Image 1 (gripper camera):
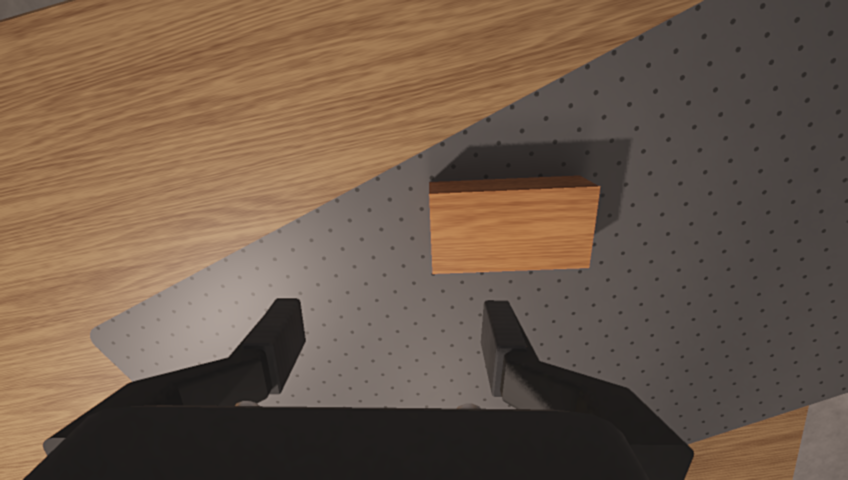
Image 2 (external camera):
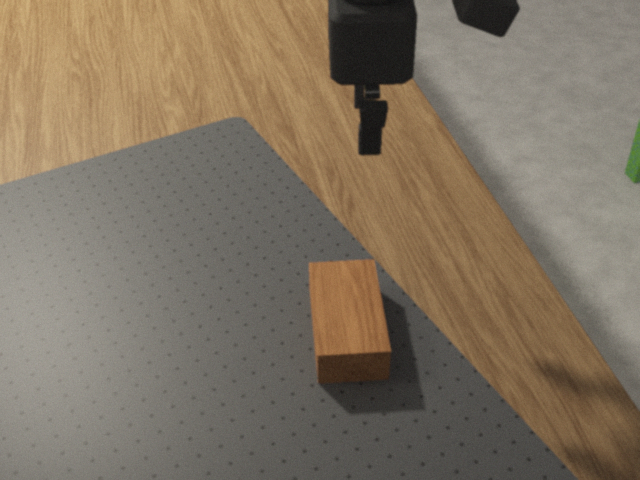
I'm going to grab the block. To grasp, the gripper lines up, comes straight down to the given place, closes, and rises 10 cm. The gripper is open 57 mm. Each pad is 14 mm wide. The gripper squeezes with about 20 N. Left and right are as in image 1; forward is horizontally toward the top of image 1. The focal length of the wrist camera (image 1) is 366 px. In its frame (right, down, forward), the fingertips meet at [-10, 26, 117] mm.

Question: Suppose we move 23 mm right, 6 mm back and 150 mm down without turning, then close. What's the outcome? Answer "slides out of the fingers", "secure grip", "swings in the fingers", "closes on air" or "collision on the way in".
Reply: collision on the way in

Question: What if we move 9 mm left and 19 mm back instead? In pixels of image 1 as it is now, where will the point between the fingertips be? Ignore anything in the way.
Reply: [368, 369]

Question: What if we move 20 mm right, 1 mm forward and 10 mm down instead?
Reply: [453, 302]

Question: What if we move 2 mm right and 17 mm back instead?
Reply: [400, 363]

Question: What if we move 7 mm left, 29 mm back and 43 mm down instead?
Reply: [388, 320]

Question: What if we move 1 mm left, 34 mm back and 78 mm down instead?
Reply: [404, 290]

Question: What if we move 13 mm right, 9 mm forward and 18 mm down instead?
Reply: [433, 270]
